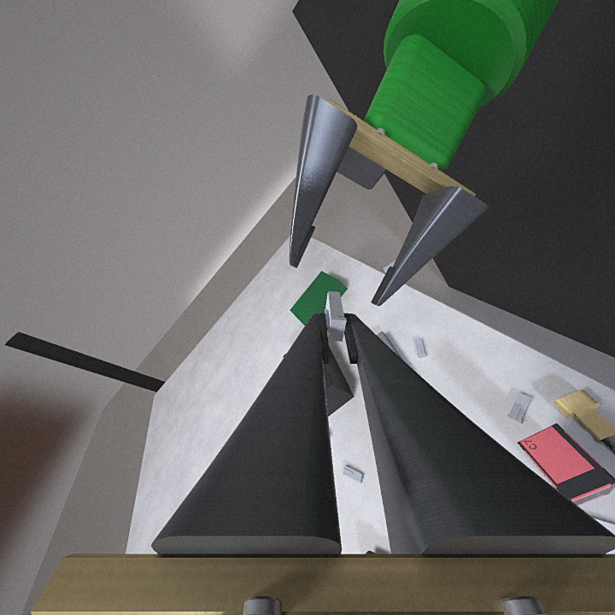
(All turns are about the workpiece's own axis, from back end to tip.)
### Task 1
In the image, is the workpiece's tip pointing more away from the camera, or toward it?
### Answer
Away
